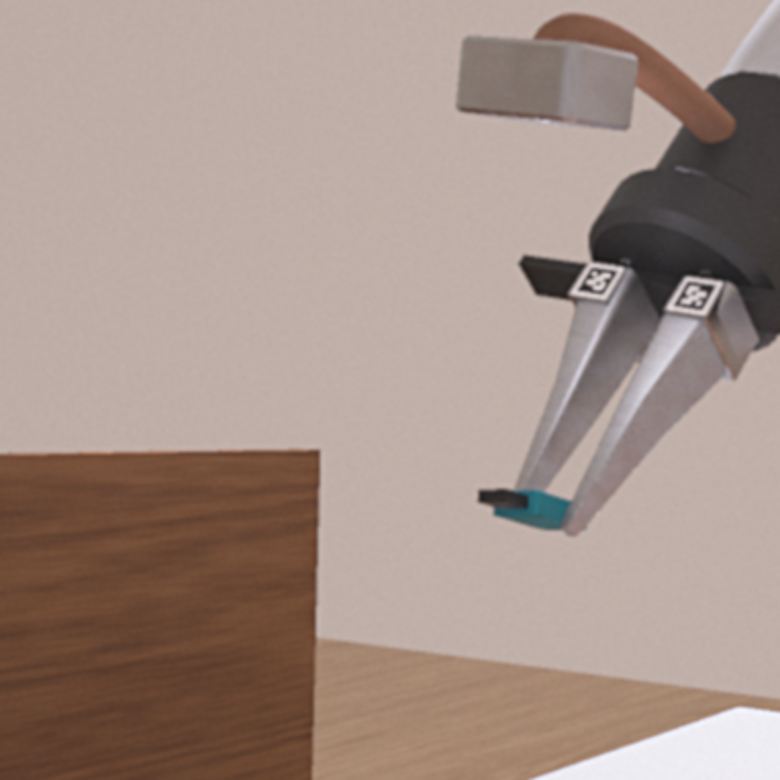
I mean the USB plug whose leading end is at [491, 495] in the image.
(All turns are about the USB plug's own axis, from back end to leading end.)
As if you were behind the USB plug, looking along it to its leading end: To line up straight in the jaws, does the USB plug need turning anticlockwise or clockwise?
anticlockwise
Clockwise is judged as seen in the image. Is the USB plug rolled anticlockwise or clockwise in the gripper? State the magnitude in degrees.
anticlockwise, 12 degrees
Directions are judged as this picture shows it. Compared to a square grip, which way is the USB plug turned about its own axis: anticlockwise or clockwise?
anticlockwise
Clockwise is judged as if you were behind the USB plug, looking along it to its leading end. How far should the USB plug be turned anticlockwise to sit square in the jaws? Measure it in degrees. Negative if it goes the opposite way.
+12
